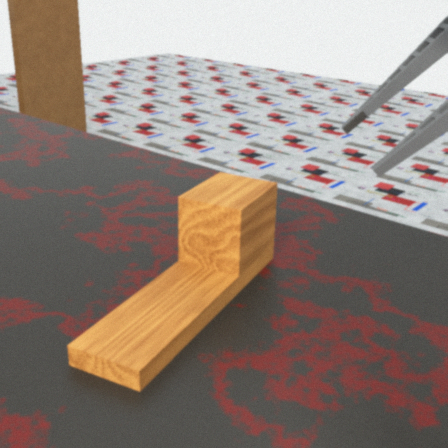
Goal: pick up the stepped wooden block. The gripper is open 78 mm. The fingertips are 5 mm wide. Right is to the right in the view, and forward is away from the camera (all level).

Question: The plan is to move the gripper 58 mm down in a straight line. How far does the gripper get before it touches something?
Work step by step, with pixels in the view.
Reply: Path of the gripper's tip: (357, 149) to (347, 240)
Height above the table: 81 mm to 23 mm
Nothing is in the way.
Answer: All the way
